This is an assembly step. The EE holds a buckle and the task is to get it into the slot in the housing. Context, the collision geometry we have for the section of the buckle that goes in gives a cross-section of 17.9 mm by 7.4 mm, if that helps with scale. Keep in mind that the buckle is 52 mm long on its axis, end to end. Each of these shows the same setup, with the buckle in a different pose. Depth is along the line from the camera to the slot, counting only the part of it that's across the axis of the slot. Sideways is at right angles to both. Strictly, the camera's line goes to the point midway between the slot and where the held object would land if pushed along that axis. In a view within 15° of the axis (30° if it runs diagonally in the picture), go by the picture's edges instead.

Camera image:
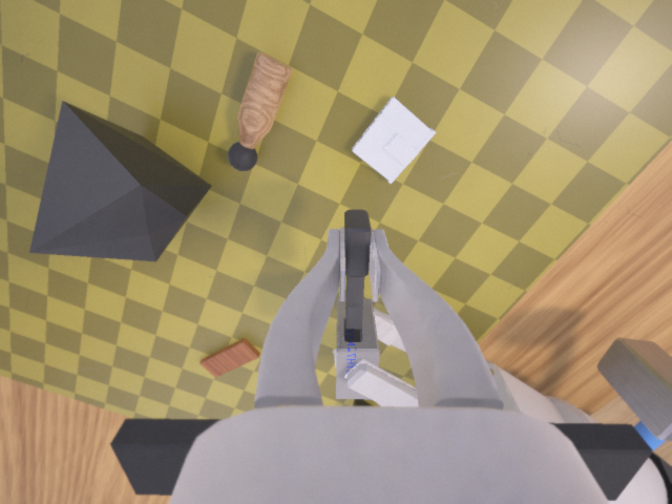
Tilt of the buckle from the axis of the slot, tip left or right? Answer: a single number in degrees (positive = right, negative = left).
0
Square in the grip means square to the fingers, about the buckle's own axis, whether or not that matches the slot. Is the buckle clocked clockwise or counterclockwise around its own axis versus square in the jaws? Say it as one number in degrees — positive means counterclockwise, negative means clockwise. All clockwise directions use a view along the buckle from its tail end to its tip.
0

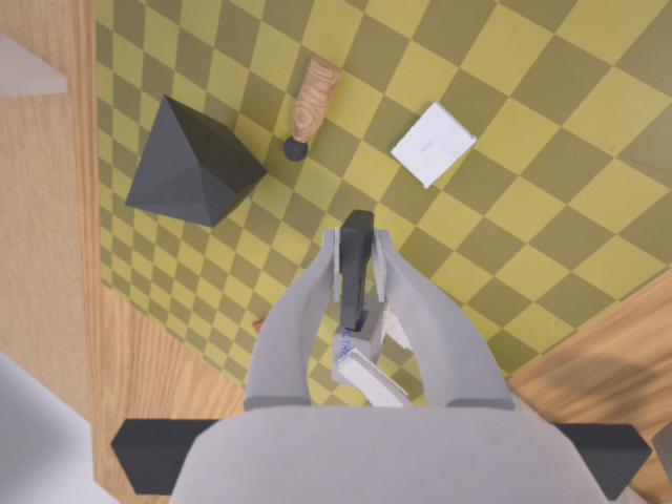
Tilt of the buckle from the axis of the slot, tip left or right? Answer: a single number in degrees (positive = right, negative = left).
-1
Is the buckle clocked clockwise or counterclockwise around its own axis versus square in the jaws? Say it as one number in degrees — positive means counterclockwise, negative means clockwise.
-17

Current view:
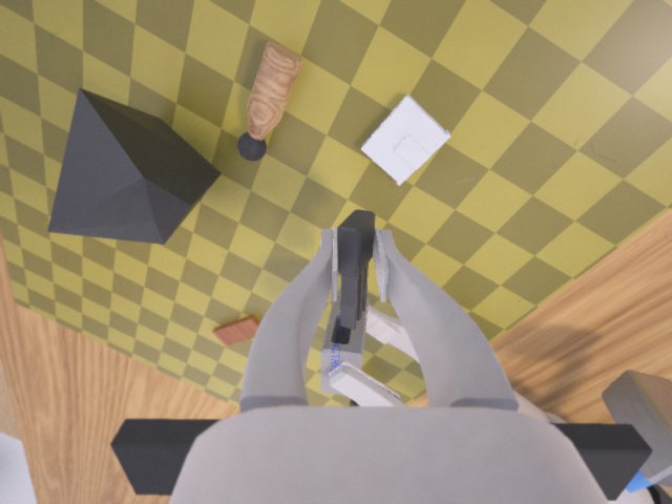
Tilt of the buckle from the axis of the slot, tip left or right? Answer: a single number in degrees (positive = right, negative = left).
2
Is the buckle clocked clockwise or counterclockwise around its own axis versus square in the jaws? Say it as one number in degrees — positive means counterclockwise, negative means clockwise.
-22

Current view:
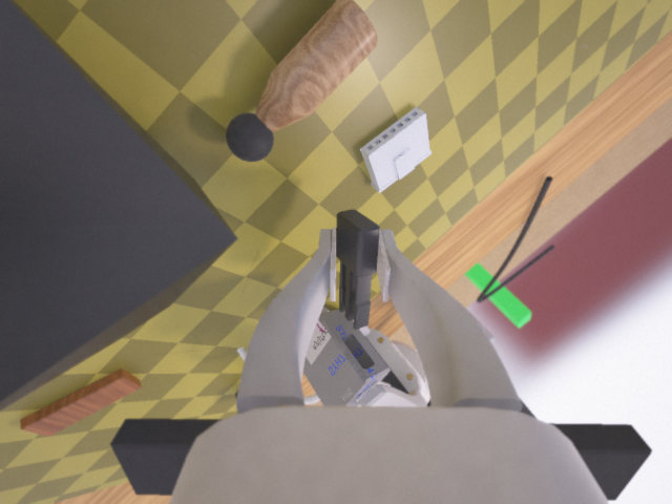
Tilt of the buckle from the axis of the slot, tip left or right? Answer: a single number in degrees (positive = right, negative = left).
25
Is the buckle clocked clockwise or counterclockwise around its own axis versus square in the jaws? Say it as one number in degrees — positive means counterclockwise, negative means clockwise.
27

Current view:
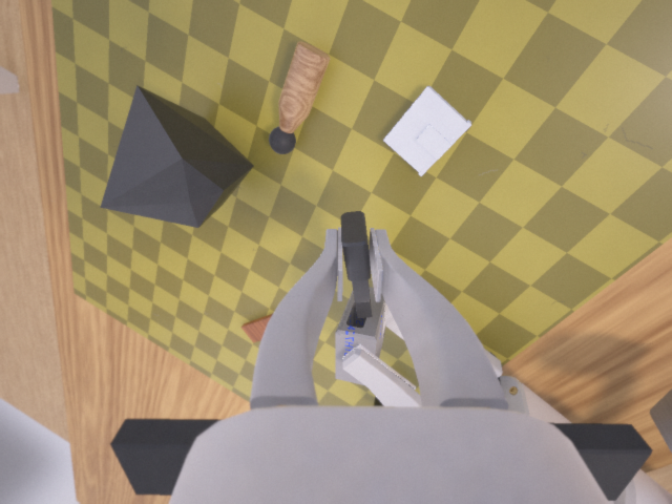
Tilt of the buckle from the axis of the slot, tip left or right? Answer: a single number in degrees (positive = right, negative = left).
7
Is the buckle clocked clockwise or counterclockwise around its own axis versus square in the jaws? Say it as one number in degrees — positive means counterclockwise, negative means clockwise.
1

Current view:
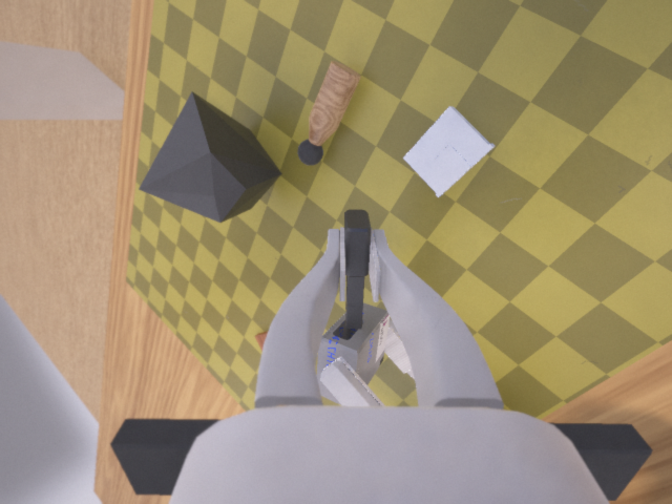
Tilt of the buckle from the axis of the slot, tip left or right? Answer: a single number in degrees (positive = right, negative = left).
3
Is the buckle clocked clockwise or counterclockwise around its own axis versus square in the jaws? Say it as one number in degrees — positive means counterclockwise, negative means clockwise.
0

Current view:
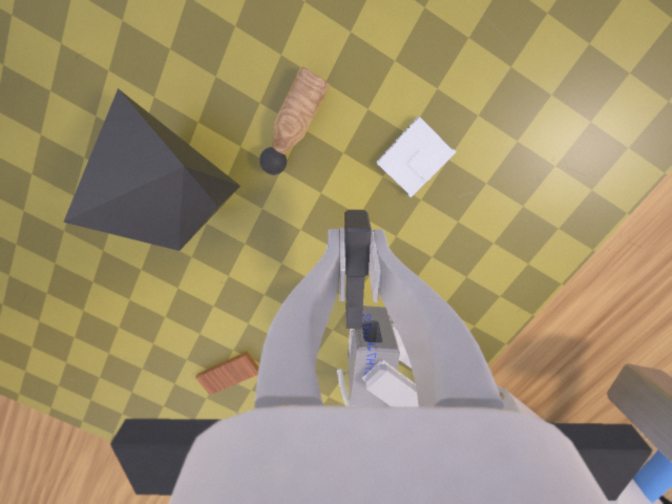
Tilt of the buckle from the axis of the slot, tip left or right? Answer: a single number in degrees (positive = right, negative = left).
3
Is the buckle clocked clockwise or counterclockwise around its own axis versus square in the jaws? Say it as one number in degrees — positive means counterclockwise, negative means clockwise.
0

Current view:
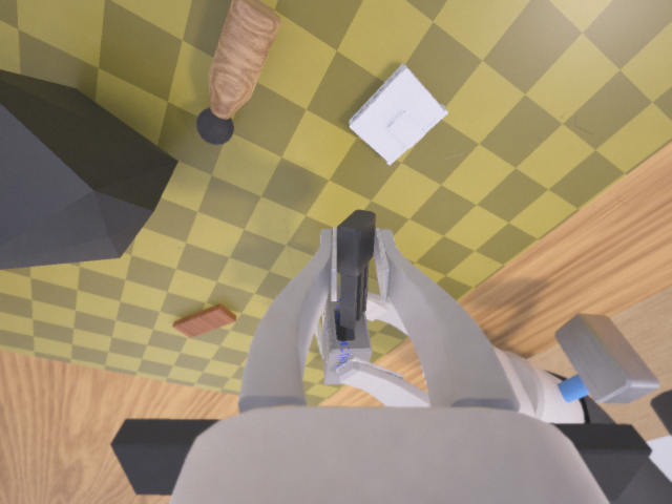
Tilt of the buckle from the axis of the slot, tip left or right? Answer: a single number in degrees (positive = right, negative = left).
8
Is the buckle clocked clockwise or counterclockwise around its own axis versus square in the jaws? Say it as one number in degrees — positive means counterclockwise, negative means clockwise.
-24
